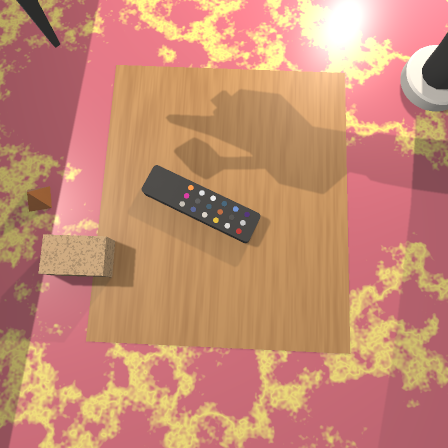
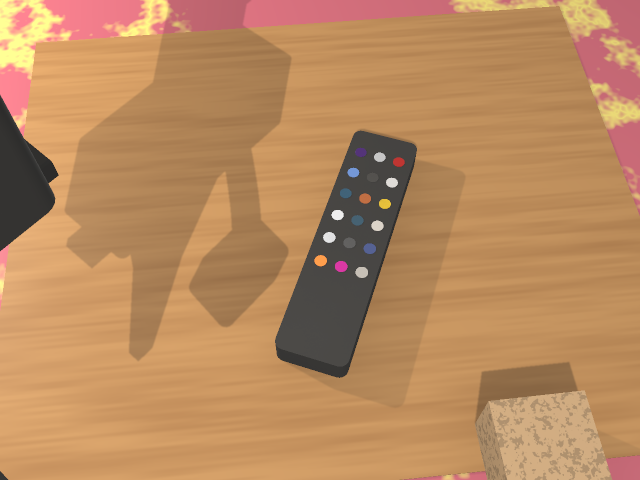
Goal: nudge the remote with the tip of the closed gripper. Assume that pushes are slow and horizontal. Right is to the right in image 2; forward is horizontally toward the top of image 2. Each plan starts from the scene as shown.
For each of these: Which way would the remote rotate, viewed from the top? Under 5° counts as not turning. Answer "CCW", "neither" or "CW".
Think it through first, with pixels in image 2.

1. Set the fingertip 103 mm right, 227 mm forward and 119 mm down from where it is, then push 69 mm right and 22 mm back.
Center of mass: (350, 244)
Path: (318, 158) to (432, 188)
Looking along the push, its line passes 52 mm left of the center of mass.
Pushing on the left turns it clockwise.
Answer: CW

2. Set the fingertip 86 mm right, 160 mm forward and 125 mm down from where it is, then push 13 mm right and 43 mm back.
Center of mass: (350, 244)
Path: (288, 257) to (310, 324)
Looking along the push, its line passes 36 mm right of the center of mass.
Pushing on the right turns it counterclockwise.
Answer: CCW

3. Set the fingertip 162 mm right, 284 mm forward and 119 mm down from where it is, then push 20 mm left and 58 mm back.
Center of mass: (350, 244)
Path: (407, 88) to (381, 159)
The line of the push goes through the center of mass.
That leaves almost no lever to turn it.
Answer: neither

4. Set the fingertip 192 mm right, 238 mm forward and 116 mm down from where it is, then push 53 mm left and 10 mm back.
Center of mass: (350, 244)
Path: (461, 142) to (376, 154)
Looking along the push, its line passes 59 mm right of the center of mass.
Pushing on the right turns it counterclockwise.
Answer: CCW

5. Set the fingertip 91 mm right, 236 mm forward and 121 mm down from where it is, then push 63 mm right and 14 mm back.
Center of mass: (350, 244)
Path: (299, 148) to (401, 166)
Looking along the push, its line passes 62 mm left of the center of mass.
Pushing on the left turns it clockwise.
Answer: CW

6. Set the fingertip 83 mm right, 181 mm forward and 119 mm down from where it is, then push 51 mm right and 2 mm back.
Center of mass: (350, 244)
Path: (285, 221) to (372, 224)
Looking along the push, its line passes 14 mm left of the center of mass.
Pushing on the left turns it clockwise.
Answer: CW

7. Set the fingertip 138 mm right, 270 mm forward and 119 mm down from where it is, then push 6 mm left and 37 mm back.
Center of mass: (350, 244)
Path: (372, 105) to (365, 150)
The line of the push goes through the center of mass.
That leaves almost no lever to turn it.
Answer: neither
